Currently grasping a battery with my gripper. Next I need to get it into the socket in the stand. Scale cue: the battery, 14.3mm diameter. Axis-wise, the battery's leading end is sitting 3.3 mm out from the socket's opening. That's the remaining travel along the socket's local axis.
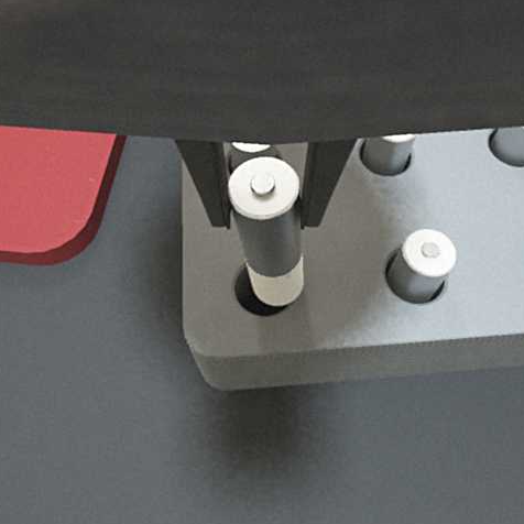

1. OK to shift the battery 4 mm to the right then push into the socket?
Not yet. That move goes the wrong way. Swing the battery's back end 4° to the right, pivoting on its bottom. Move the battery 4 mm to the left. Then guide it straight in.
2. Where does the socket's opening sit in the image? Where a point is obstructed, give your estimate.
x=264, y=286
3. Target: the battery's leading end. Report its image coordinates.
x=277, y=281
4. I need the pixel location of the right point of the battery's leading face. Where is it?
x=303, y=281
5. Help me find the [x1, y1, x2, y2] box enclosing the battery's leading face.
[252, 258, 303, 306]
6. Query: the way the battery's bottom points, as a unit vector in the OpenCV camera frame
[0.08, 0.47, 0.88]
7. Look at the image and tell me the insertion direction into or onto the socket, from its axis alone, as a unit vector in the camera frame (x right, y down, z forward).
[0.00, 0.49, 0.87]
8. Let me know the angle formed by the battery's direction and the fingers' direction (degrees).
5°
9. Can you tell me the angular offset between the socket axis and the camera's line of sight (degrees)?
23°
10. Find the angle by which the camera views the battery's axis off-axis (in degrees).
22°
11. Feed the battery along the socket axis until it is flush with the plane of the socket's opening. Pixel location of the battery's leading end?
x=277, y=286
